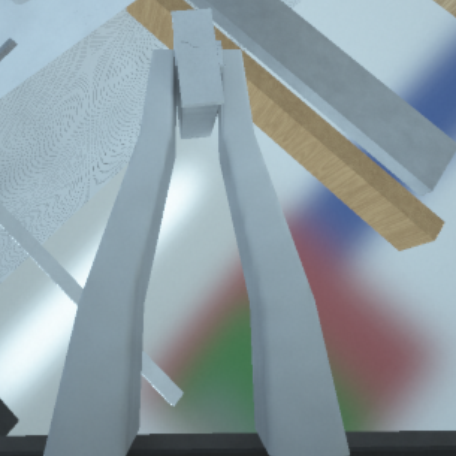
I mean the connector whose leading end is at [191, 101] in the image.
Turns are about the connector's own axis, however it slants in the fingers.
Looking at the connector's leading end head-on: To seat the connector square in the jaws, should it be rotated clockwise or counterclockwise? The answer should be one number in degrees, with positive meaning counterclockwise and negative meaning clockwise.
+7

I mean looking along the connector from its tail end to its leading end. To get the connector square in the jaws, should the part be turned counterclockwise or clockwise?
Clockwise

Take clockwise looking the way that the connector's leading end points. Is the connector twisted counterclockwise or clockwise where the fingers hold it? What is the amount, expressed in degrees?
Counterclockwise, 7 deg

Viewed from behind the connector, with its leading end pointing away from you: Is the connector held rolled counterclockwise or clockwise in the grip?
Counterclockwise
